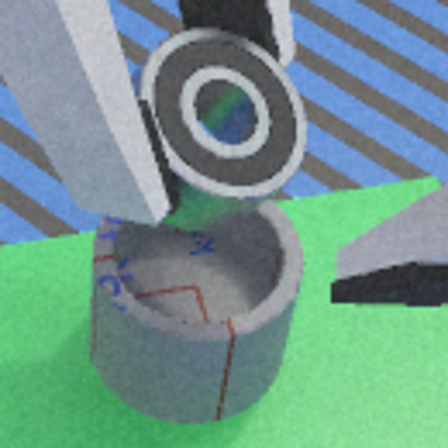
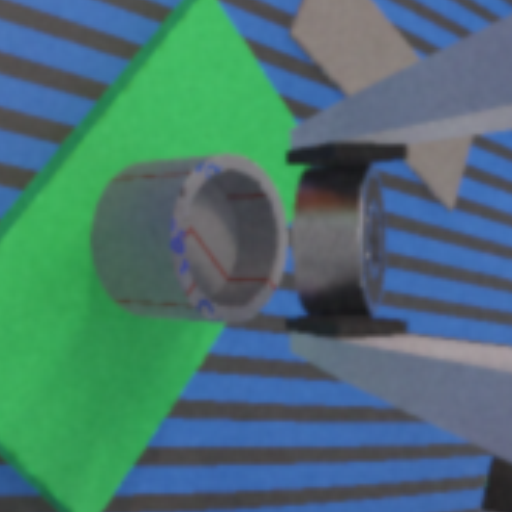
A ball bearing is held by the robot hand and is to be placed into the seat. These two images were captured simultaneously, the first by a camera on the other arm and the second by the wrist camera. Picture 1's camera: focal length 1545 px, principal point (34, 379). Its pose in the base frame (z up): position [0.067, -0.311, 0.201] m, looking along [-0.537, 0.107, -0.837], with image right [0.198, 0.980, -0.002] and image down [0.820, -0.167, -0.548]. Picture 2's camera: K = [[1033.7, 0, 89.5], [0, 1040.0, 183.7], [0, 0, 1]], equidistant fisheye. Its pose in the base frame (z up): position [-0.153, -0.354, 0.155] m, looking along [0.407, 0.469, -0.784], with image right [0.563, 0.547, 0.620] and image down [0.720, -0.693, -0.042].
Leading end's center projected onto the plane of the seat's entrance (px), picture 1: (176, 243)
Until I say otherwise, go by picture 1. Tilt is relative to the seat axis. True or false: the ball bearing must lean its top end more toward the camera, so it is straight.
False
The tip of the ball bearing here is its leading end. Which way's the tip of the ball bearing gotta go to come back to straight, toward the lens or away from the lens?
Toward
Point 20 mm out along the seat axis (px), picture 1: (211, 157)
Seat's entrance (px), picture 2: (234, 238)
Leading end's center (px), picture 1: (187, 147)
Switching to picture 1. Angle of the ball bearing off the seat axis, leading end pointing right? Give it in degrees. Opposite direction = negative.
-23
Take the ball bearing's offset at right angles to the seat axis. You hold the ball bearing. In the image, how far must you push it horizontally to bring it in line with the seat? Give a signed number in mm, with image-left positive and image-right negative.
-3.2 mm
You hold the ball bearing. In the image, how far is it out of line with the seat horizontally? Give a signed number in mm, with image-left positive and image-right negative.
+3.2 mm
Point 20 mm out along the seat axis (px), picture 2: (323, 238)
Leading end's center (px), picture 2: (310, 240)
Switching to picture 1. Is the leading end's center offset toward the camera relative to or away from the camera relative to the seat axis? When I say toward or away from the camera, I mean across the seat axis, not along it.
Away
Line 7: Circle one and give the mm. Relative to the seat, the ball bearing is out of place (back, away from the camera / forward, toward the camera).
Back, away from the camera, 1.1 mm
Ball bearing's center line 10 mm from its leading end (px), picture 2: (371, 239)
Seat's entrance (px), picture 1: (198, 252)
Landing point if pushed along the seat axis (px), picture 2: (220, 241)
